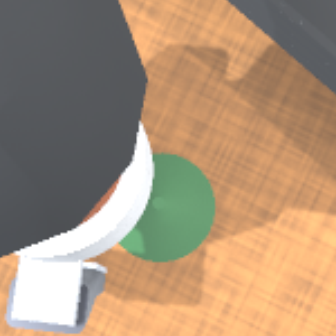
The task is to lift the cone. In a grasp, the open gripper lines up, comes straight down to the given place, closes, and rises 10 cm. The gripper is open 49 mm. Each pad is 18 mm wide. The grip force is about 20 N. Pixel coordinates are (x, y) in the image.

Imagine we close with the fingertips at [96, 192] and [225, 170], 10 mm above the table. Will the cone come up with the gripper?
No.
